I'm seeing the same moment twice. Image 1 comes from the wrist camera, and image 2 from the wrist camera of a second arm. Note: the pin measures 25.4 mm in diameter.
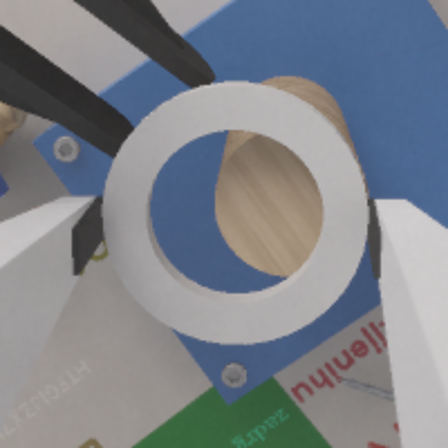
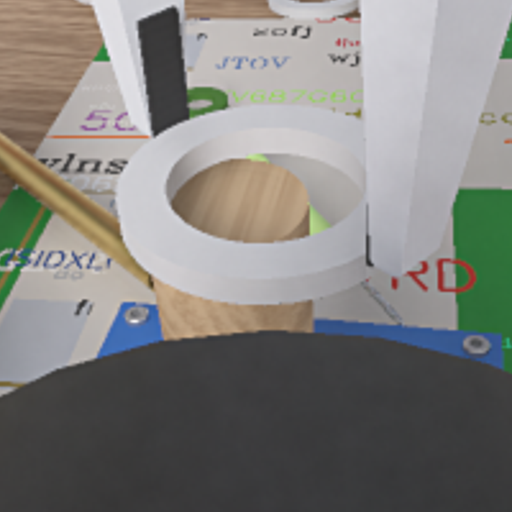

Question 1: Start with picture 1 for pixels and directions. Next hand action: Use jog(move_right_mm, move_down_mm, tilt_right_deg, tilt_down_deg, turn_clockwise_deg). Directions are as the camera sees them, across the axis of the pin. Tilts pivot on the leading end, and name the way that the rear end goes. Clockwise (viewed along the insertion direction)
jog(8.9, -0.5, 2, 0, 0)
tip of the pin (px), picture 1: (291, 202)
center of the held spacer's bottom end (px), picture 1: (237, 210)
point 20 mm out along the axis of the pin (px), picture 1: (293, 235)
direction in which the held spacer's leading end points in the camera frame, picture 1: [0.01, -0.16, 0.99]
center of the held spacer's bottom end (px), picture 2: (266, 207)
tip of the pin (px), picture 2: (224, 203)
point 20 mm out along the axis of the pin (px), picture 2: (211, 83)
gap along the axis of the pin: 3.2 mm
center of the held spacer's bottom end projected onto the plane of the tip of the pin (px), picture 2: (267, 224)
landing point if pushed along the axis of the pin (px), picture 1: (237, 205)

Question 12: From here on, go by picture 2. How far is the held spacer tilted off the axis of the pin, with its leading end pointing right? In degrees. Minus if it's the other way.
-1

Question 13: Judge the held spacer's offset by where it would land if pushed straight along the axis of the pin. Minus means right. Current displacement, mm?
-6.1 mm

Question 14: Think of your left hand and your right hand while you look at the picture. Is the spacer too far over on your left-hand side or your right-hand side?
It's too far over on the right-hand side.
